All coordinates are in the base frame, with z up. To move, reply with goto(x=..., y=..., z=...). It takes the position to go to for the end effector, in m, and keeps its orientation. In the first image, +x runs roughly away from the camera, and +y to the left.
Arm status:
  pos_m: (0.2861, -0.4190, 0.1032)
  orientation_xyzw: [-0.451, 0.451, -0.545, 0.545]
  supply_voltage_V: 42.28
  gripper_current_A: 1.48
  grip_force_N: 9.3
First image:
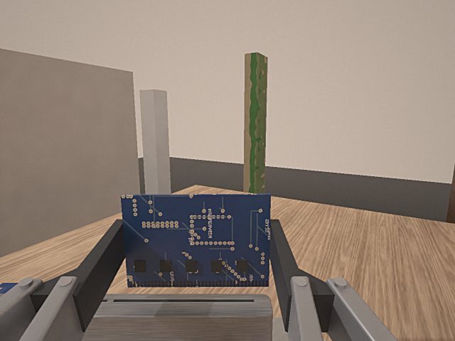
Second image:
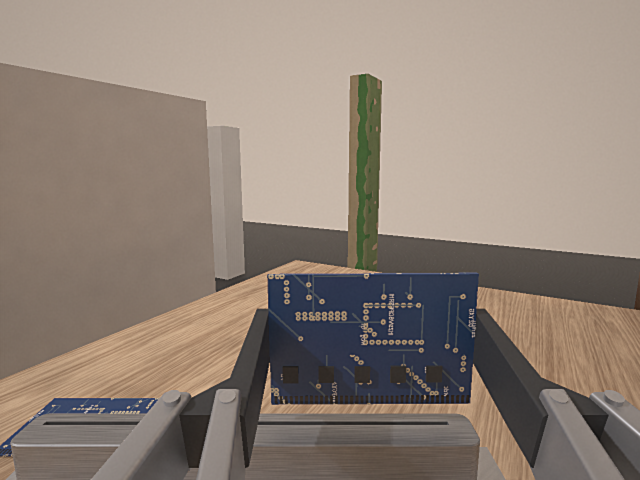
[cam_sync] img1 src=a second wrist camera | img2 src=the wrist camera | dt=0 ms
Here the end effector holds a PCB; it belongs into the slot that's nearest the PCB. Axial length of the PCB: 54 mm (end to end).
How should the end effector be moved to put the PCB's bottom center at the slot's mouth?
goto(x=0.2856, y=-0.4106, z=0.0947)
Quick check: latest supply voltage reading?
42.28 V
